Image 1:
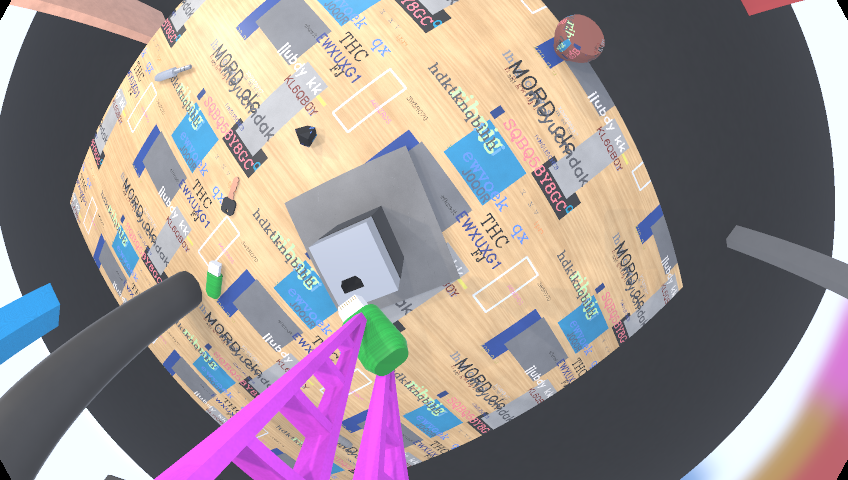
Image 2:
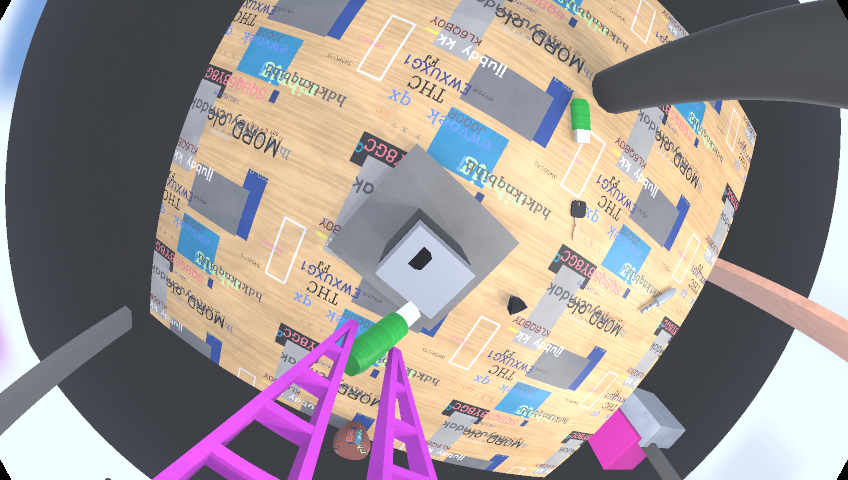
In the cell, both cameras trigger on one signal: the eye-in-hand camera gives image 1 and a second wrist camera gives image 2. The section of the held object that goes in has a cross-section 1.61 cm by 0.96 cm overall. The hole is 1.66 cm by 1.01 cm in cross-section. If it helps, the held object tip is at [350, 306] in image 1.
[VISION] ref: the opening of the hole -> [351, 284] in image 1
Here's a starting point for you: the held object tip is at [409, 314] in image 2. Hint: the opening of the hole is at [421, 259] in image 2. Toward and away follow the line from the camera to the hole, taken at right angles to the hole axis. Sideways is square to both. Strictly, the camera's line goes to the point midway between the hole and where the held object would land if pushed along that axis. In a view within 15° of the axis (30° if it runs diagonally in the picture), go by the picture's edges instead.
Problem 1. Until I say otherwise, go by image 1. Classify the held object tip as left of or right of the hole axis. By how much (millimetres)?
Right, 5.7 mm
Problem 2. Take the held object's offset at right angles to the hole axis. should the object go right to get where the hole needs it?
no
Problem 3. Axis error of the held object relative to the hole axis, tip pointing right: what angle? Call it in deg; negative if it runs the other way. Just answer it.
-32
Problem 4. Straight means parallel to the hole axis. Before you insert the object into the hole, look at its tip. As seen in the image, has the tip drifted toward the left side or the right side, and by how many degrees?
The left side, 32 degrees
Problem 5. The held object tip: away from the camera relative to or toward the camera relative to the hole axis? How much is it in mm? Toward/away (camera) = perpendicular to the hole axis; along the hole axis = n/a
Toward, 14.1 mm
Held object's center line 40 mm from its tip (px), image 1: [383, 351]
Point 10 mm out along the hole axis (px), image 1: [348, 289]
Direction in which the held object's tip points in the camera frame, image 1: [-0.54, -0.34, 0.77]
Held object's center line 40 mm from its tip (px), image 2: [359, 355]
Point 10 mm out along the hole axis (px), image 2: [421, 264]
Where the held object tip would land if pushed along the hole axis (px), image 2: [411, 278]
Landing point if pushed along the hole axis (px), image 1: [366, 272]
